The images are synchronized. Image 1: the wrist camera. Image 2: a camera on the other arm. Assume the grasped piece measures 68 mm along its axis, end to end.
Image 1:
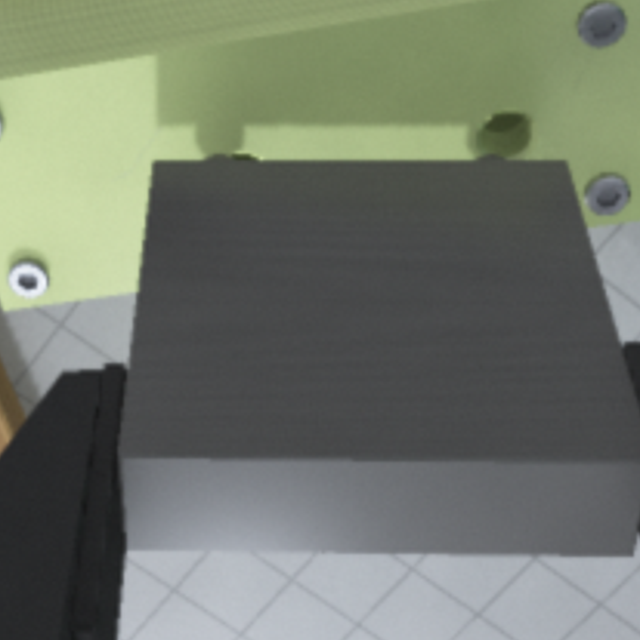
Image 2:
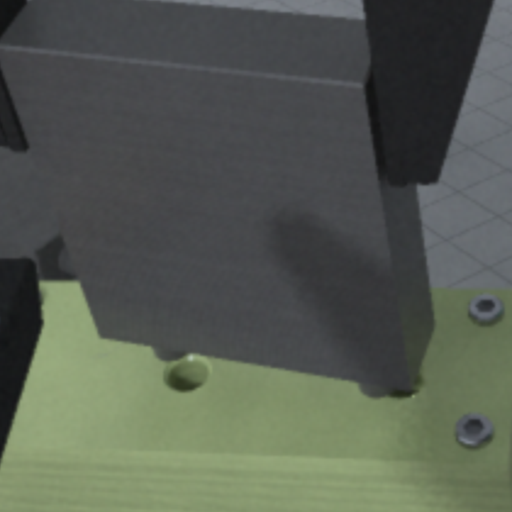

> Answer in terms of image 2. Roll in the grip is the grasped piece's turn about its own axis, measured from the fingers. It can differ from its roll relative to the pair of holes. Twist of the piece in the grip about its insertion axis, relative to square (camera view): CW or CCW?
CW

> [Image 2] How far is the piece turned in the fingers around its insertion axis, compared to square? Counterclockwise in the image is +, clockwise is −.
-3°

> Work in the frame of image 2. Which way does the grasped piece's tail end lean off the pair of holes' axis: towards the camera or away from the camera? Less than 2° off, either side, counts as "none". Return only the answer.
none

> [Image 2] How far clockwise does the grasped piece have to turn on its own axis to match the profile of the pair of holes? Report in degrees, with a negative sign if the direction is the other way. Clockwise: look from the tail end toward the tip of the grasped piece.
-10
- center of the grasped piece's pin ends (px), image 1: (353, 173)
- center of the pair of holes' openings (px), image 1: (372, 157)
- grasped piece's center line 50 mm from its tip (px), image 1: (371, 398)
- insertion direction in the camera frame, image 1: [0.05, -0.64, 0.77]
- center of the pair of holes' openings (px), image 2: (293, 375)
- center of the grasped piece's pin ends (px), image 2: (273, 365)
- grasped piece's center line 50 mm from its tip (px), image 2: (215, 137)
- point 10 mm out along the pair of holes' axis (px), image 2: (283, 335)
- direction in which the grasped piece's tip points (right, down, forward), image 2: [0.13, 0.73, 0.67]
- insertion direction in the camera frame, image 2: [0.13, 0.73, 0.67]
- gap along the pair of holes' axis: 3 mm
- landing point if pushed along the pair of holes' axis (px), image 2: (276, 377)
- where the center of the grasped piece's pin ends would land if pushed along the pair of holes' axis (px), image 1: (352, 163)
